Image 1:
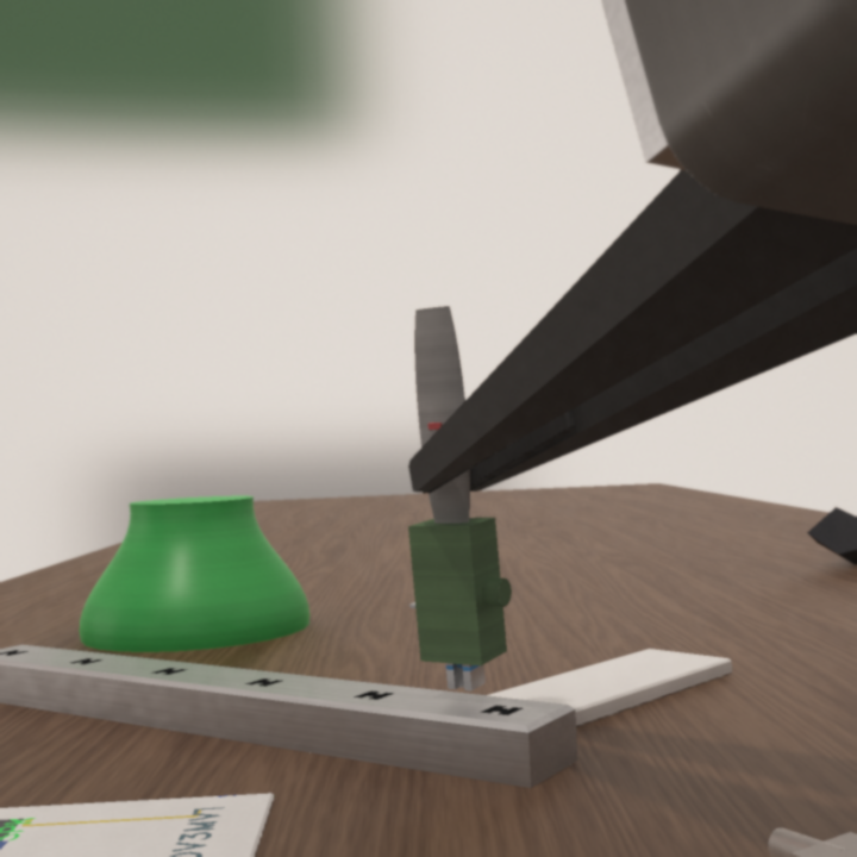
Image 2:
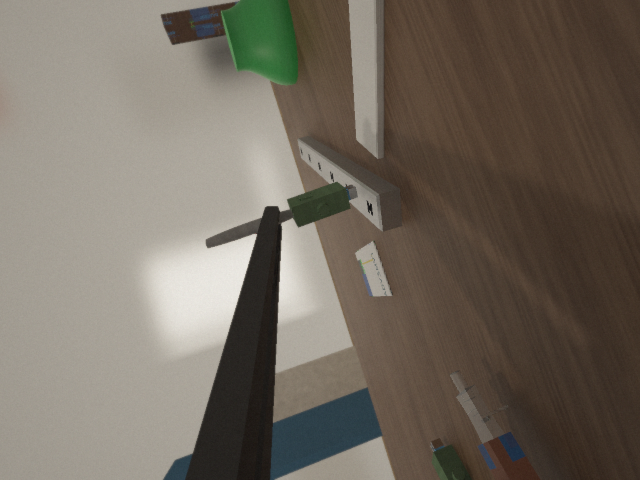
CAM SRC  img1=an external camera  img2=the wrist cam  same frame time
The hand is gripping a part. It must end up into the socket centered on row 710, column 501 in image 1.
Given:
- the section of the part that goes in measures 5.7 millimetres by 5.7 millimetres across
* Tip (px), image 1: (466, 686)
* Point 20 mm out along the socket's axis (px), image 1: (497, 607)
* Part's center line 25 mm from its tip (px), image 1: (455, 566)
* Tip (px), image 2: (355, 190)
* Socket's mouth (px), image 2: (369, 208)
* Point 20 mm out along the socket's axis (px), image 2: (331, 219)
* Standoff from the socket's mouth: 2.3 mm
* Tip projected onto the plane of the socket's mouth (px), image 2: (359, 189)
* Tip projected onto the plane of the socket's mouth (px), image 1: (467, 697)

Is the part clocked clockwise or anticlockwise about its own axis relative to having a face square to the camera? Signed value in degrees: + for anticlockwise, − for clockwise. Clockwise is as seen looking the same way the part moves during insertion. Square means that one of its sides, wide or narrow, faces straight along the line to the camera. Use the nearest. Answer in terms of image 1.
-31

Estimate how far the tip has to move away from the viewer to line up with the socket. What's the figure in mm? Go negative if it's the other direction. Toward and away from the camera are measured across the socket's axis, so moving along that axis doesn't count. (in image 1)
-11.6

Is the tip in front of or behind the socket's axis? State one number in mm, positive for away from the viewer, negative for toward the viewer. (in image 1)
+11.6

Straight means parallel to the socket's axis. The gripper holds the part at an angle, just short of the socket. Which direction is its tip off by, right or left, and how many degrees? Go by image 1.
Right, 3 degrees

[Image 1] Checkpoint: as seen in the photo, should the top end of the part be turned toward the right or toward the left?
right

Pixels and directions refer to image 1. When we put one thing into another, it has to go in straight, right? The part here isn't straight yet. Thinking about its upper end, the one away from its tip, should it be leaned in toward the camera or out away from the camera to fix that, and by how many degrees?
Out away from the camera, 4 degrees.

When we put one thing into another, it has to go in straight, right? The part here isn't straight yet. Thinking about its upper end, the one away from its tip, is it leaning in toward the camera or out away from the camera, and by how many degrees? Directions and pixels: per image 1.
In toward the camera, 4 degrees.

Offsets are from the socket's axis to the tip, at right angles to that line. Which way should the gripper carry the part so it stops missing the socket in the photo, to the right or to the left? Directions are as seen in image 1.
It should carry it to the right.

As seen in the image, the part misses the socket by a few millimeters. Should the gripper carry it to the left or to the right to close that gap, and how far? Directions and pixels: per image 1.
To the right, 6.8 mm

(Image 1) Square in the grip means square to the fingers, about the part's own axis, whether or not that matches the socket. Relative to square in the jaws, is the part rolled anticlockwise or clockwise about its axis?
Anticlockwise

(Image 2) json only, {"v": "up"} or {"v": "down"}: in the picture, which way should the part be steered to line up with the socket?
{"v": "down"}

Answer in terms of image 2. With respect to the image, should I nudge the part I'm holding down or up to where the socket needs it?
down
